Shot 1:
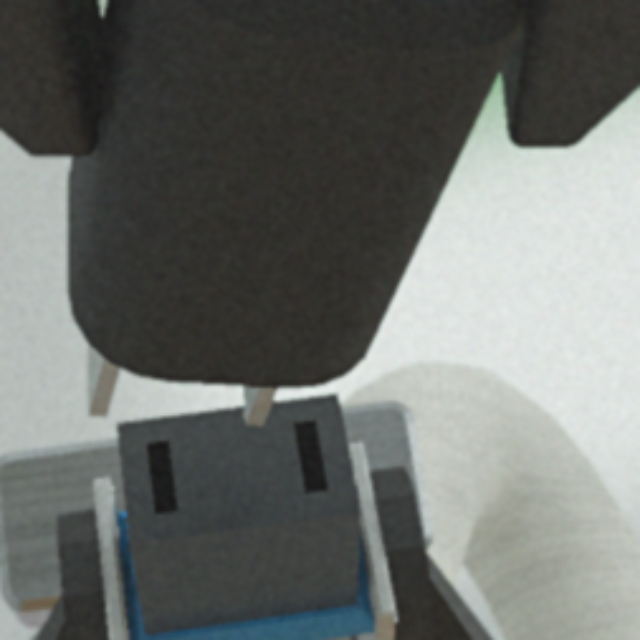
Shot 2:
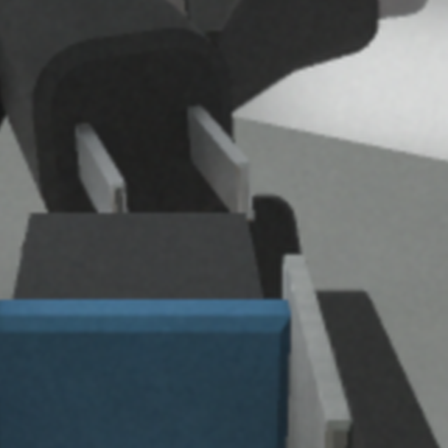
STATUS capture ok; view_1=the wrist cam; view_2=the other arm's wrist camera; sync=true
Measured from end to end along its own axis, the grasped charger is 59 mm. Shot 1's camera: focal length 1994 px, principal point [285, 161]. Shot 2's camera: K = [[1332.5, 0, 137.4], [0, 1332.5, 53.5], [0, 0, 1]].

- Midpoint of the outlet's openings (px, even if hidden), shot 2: [137, 271]
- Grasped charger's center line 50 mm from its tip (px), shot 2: [85, 62]
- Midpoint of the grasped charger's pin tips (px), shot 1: [174, 389]
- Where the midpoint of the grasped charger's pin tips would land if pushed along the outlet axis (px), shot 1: [180, 448]
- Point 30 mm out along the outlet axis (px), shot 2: [137, 158]
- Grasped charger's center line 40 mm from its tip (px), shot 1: [278, 77]
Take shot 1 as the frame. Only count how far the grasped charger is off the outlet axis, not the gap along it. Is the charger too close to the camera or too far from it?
Too far
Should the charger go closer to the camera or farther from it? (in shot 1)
Closer
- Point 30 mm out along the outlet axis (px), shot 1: [224, 279]
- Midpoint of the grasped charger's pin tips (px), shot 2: [183, 203]
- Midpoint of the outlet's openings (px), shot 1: [236, 466]
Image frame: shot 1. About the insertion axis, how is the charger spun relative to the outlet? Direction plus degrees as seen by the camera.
CW 5°
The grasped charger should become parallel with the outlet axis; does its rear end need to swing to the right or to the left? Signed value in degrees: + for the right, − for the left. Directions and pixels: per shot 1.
-13
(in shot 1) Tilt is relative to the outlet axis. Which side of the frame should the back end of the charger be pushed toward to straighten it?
Left
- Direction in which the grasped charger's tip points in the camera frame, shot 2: [0.23, 0.27, -0.94]
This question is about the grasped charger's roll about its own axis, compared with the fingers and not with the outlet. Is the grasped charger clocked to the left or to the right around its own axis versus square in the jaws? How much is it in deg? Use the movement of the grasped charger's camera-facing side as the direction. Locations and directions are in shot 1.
Right, 3°
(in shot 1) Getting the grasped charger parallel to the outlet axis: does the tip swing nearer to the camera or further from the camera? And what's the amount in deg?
Further, 1°
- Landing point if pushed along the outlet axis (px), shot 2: [187, 246]
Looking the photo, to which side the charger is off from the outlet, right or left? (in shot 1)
Left
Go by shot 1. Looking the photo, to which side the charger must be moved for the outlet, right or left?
Right
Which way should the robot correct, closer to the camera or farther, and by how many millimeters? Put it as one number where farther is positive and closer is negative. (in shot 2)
+2 mm
